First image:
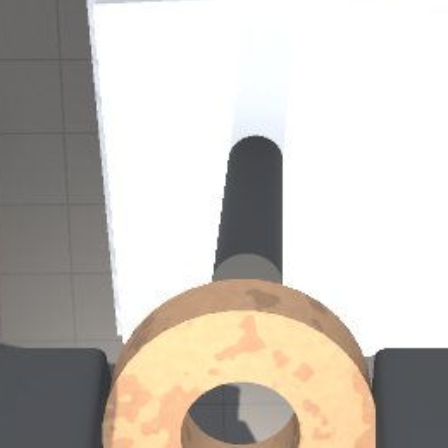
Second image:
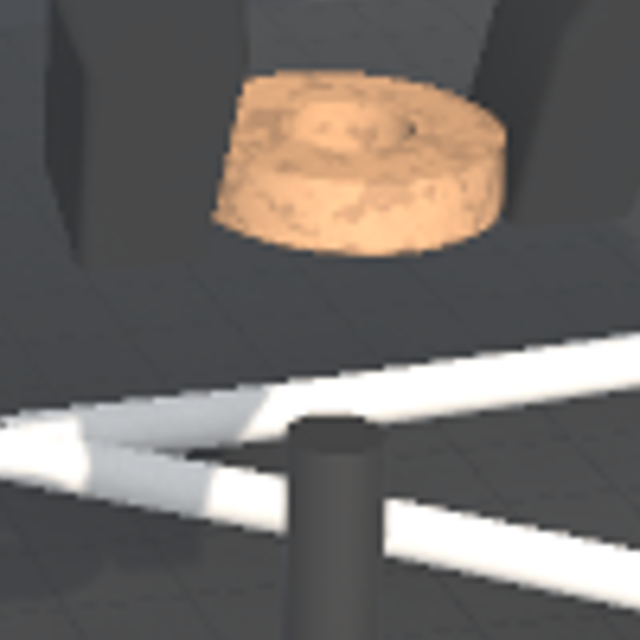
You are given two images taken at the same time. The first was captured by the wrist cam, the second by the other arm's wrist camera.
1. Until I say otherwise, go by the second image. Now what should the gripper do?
It's lined up and straight, so push it straight on.
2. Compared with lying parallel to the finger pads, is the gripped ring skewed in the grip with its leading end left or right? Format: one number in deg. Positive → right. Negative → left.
-2
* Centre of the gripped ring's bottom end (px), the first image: (241, 395)
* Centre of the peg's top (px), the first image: (247, 286)
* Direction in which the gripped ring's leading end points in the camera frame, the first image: [-0.04, -0.22, 0.97]
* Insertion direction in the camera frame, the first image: [-0.01, -0.22, 0.98]
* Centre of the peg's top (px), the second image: (336, 433)
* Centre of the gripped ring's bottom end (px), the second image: (342, 197)
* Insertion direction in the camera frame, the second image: [0.02, 0.98, 0.22]
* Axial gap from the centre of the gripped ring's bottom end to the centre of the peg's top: 16 mm
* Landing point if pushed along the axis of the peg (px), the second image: (338, 434)
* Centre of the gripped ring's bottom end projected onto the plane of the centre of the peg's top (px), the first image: (248, 288)
